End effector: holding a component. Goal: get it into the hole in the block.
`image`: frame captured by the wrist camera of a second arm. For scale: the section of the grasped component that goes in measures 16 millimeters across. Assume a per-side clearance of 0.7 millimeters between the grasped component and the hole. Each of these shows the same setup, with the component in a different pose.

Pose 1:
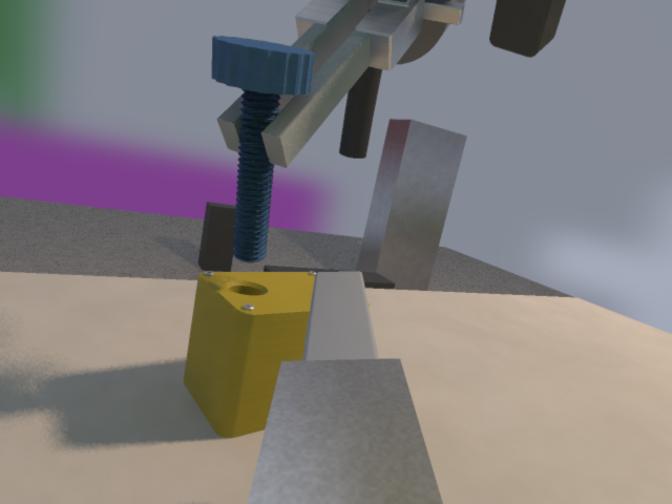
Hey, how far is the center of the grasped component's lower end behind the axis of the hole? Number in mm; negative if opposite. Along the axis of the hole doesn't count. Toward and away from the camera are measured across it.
-1
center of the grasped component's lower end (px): (249, 255)
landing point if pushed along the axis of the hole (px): (244, 288)

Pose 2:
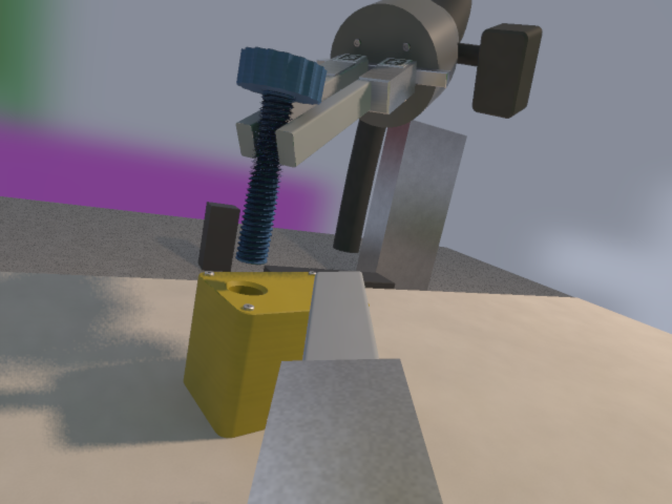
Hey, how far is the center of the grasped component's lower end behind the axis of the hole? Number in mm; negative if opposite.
0
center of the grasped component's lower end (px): (251, 260)
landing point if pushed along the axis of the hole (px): (246, 287)

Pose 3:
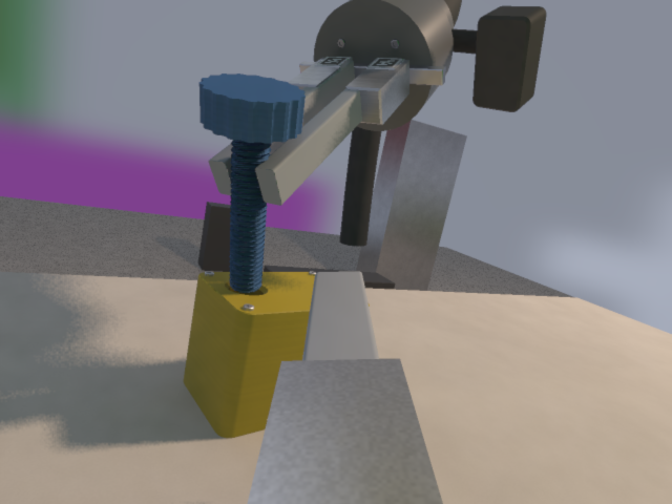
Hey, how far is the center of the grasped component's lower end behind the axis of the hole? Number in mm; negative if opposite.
-2
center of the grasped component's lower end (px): (245, 283)
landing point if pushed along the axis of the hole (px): (244, 289)

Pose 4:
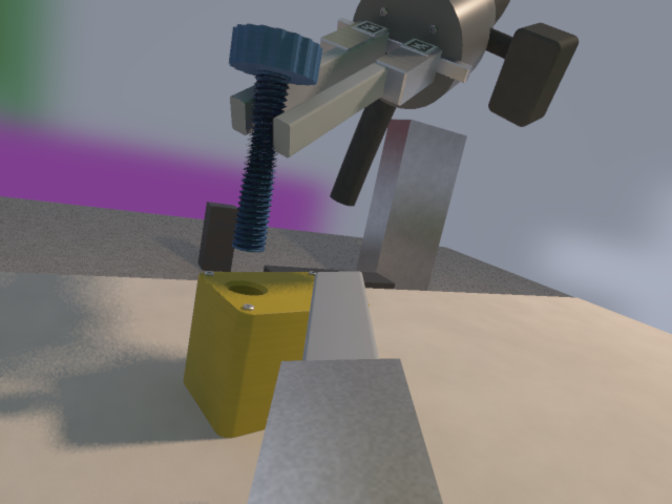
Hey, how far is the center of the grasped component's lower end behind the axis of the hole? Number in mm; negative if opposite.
-5
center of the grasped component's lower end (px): (248, 248)
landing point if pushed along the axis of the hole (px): (241, 290)

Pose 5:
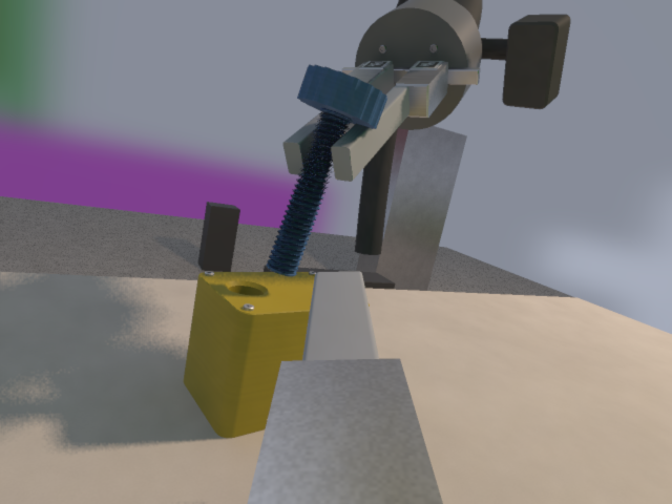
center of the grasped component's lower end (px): (280, 270)
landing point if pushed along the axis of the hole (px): (276, 293)

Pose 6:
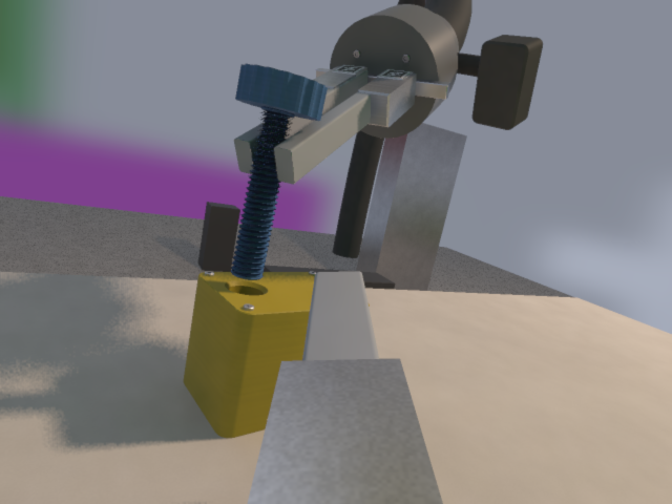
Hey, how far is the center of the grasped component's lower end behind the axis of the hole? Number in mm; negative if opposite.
-2
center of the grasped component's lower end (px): (246, 274)
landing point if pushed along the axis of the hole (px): (244, 288)

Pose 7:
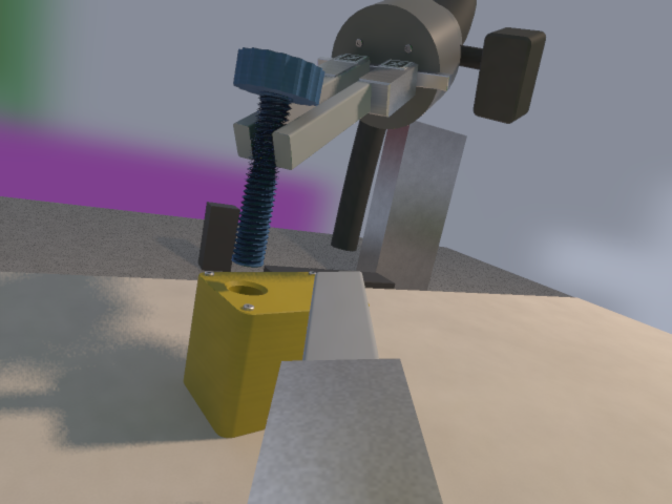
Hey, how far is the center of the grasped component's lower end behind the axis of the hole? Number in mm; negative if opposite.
-2
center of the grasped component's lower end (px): (247, 262)
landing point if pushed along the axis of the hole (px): (243, 288)

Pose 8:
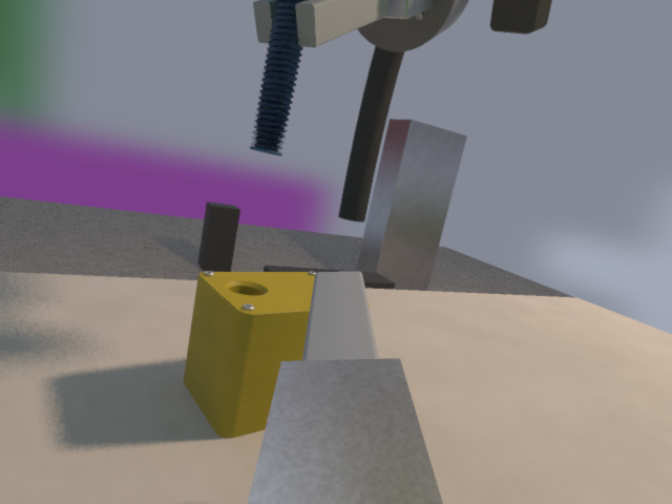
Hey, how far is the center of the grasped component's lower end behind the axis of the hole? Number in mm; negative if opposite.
1
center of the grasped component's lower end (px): (265, 152)
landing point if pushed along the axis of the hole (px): (243, 286)
